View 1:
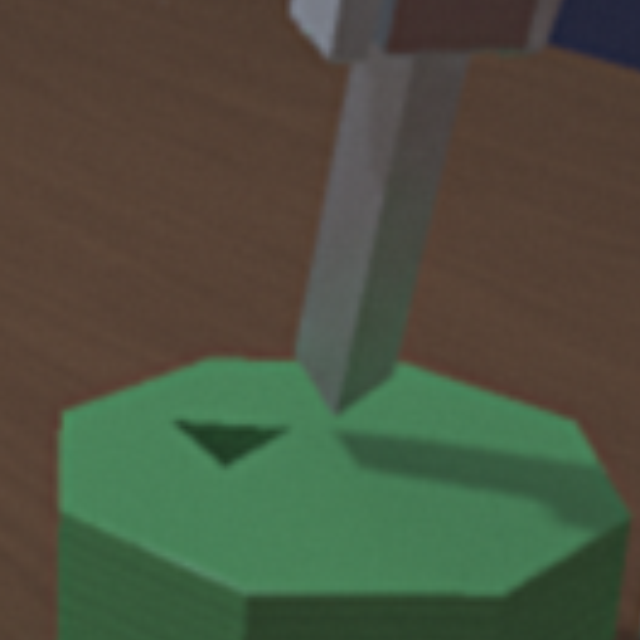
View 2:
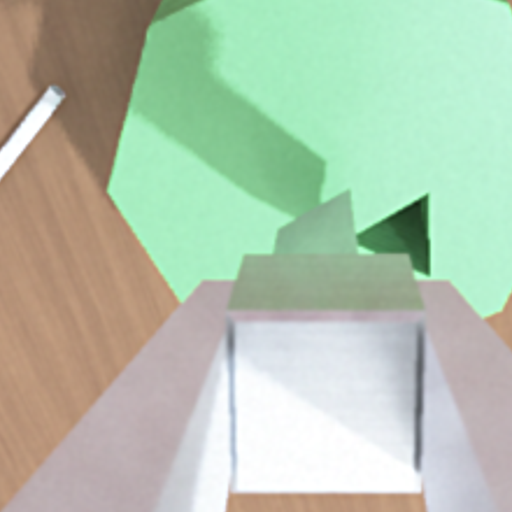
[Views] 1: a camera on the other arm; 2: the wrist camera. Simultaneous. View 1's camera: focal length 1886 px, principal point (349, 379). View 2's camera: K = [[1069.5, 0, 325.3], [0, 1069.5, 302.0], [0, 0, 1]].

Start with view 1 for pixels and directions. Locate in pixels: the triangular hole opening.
(229, 438)
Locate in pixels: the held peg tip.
(341, 383)
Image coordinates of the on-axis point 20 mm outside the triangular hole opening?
(235, 316)
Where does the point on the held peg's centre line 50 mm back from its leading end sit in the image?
(404, 93)
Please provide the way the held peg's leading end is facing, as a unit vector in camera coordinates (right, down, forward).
[-0.18, 0.80, 0.58]
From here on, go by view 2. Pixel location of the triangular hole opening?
(401, 237)
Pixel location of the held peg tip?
(325, 228)
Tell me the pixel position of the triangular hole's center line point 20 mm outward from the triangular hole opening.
(406, 289)
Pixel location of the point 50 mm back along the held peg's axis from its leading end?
(325, 305)
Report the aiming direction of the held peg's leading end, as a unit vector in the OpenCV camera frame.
[0.00, -0.28, 0.96]
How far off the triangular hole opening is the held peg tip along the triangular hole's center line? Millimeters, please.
10.5 mm
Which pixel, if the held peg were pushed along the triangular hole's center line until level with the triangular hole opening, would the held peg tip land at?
(326, 203)
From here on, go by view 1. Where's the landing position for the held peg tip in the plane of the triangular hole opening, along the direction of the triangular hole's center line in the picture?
(336, 446)
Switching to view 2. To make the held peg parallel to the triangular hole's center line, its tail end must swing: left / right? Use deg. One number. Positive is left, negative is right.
2
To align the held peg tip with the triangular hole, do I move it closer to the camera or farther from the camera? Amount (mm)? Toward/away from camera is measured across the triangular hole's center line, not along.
farther, 8.1 mm
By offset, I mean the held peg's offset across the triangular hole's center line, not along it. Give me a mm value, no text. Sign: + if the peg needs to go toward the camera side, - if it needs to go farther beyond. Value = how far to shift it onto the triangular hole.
-8.1
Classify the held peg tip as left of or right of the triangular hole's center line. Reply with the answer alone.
left
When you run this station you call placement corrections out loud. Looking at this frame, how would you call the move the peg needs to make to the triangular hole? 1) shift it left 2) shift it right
2
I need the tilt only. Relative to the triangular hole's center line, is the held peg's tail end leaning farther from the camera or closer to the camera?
closer
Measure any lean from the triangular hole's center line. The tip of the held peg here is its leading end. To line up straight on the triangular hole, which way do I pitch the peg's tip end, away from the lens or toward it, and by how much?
Toward the lens, 15°
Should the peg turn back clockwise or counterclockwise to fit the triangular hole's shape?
counterclockwise
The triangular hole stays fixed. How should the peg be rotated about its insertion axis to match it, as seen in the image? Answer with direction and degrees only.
counterclockwise 4 degrees
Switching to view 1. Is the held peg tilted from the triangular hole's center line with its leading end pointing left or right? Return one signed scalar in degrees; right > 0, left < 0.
-6
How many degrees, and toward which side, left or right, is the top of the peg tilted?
6 degrees, right
